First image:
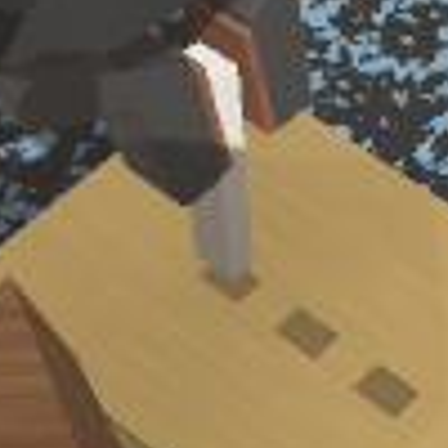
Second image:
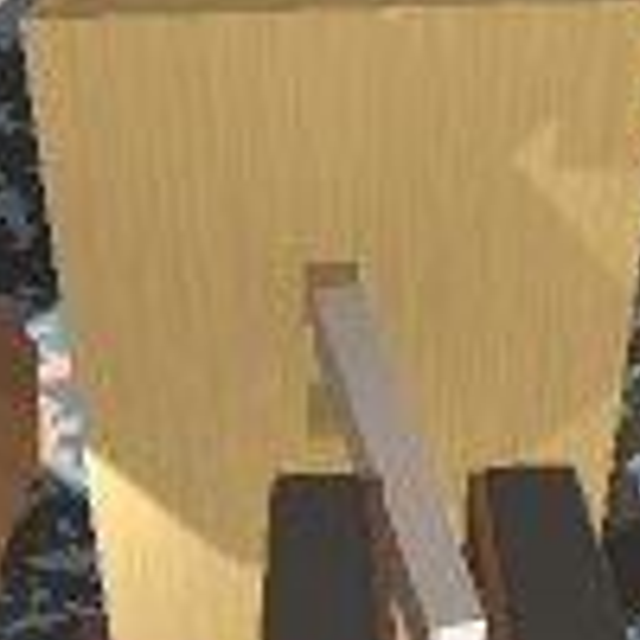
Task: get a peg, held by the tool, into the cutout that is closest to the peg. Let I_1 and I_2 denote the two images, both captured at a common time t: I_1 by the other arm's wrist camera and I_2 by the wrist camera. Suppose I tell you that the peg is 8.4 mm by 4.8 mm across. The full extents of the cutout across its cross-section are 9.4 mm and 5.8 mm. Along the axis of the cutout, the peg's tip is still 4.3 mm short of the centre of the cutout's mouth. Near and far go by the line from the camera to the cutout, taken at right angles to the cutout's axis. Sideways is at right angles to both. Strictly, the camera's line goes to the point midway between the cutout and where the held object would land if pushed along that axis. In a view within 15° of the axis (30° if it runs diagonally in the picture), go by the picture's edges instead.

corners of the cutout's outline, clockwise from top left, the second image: (303, 262), (358, 260), (358, 325), (304, 327)
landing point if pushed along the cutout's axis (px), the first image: (229, 275)
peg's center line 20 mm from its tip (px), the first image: (216, 171)
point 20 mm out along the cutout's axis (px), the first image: (207, 206)

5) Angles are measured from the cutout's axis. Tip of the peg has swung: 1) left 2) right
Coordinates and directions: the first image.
1

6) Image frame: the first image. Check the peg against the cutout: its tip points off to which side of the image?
Left
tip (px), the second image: (336, 318)
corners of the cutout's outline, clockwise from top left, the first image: (197, 276), (223, 252), (262, 280), (236, 304)
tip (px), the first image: (224, 260)

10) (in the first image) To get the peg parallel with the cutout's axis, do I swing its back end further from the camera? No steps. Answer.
no
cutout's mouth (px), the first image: (230, 278)
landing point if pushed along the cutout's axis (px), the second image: (334, 290)
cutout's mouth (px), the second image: (331, 294)
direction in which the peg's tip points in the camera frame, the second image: [-0.22, -0.56, 0.80]
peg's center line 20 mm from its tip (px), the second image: (385, 457)
